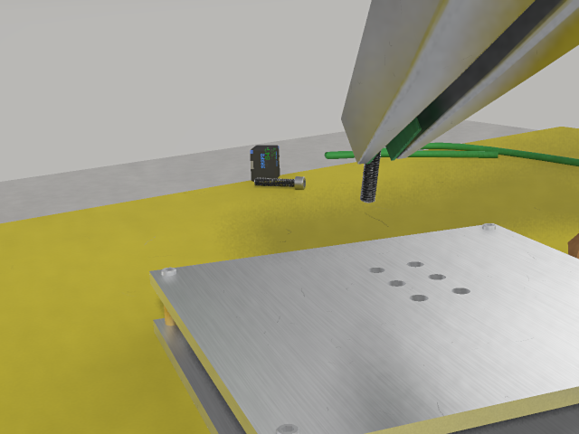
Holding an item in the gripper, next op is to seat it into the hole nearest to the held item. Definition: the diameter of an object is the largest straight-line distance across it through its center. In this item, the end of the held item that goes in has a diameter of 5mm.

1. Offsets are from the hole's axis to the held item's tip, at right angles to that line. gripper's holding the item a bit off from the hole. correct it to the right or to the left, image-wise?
to the right
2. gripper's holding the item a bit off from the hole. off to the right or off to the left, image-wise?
to the left
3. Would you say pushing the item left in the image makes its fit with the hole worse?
Yes
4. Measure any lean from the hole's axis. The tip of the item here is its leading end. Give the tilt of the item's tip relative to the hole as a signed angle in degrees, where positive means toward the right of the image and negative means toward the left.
-7°
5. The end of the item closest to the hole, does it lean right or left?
It leans left.
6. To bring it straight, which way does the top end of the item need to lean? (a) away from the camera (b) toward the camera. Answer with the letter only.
a
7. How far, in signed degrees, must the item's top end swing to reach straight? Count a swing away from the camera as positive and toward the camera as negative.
+11°
